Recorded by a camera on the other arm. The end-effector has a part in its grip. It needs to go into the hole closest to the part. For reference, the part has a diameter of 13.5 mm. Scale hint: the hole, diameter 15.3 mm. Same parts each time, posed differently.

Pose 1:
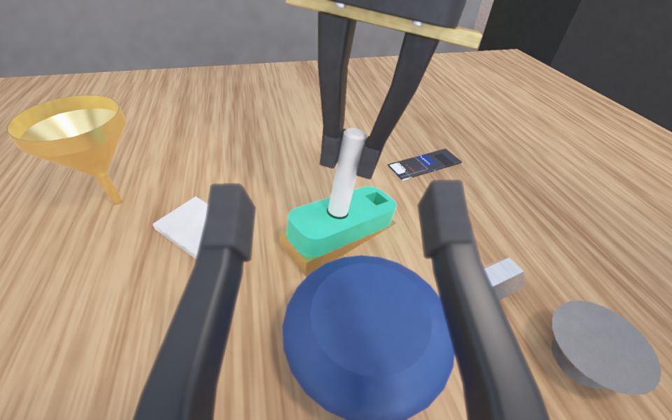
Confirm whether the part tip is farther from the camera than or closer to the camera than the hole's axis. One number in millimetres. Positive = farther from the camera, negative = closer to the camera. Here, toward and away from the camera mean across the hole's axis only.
0.0
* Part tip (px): (337,212)
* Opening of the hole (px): (337,212)
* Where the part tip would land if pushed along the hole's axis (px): (337,212)
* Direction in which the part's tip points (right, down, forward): [-0.17, 0.78, 0.60]

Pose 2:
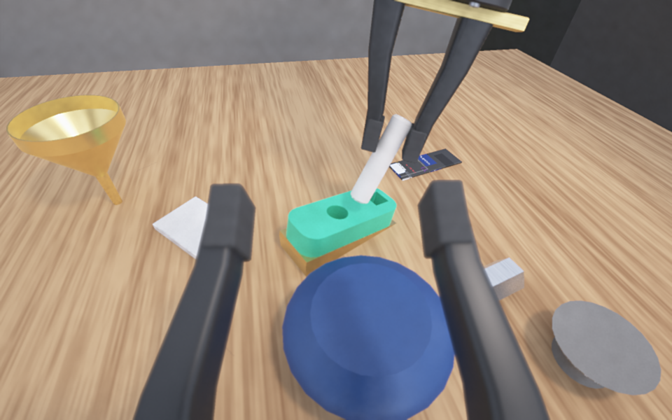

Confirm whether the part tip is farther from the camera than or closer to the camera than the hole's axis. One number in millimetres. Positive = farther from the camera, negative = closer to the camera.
5.0
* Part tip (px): (358,199)
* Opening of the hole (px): (337,212)
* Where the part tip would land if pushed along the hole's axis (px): (355,212)
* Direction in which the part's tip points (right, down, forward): [-0.44, 0.82, 0.38]

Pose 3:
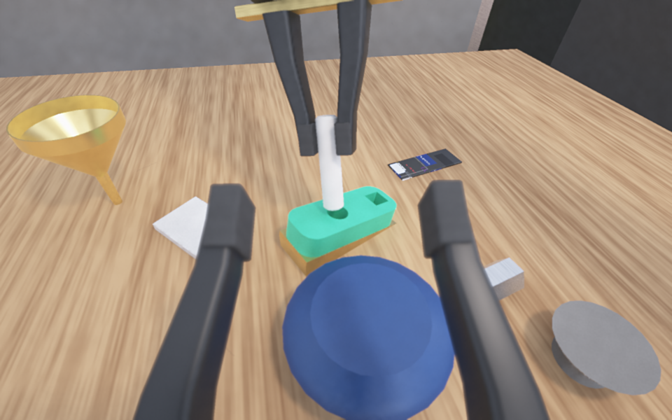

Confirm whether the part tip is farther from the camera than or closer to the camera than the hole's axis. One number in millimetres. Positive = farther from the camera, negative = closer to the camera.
-2.8
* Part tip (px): (333,207)
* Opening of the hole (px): (337,212)
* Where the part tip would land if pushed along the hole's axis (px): (332,213)
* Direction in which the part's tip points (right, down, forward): [0.07, 0.92, 0.37]

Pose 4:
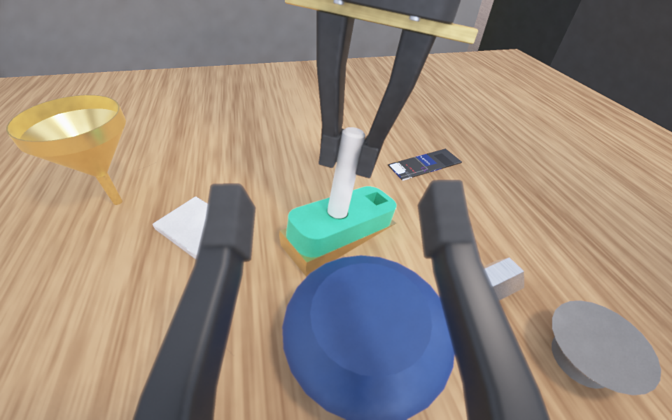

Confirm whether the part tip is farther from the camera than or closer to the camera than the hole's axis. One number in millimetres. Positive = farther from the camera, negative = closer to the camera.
-2.4
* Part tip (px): (336,213)
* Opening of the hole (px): (337,212)
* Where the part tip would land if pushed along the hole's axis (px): (336,214)
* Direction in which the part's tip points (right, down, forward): [-0.17, 0.81, 0.56]

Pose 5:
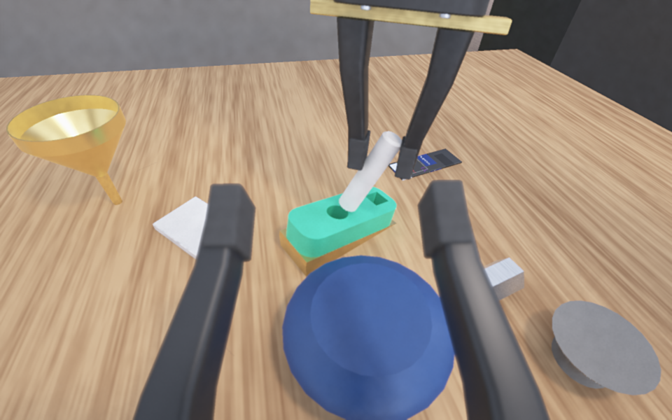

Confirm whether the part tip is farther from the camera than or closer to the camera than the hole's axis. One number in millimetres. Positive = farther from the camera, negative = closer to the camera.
4.0
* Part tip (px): (346,205)
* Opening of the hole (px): (337,212)
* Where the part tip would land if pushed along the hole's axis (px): (345,210)
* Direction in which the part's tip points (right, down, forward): [-0.43, 0.65, 0.62]

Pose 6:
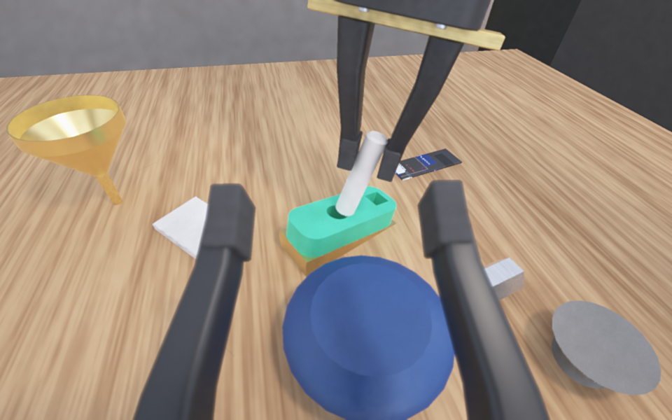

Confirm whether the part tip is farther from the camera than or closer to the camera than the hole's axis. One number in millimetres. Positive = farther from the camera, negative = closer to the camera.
2.3
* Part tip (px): (344,210)
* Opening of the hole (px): (337,212)
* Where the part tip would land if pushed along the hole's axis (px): (344,211)
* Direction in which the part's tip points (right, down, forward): [-0.31, 0.73, 0.61]

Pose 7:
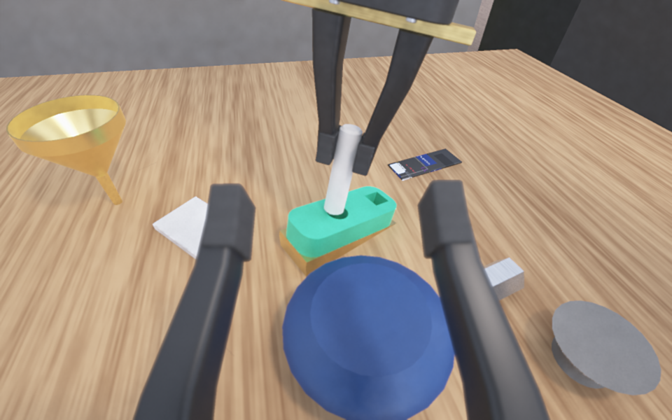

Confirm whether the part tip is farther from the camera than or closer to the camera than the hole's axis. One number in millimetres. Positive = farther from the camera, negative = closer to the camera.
-0.6
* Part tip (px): (333,210)
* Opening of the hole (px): (337,212)
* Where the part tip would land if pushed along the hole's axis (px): (333,211)
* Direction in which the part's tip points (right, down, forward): [-0.19, 0.81, 0.56]

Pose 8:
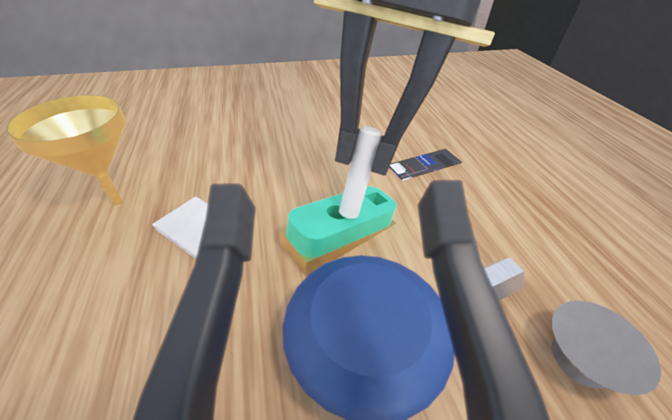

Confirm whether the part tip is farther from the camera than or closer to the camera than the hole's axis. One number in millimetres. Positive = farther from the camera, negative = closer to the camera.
-1.6
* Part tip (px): (348,214)
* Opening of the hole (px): (337,212)
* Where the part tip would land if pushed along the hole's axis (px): (347,216)
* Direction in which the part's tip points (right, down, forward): [-0.21, 0.86, 0.46]
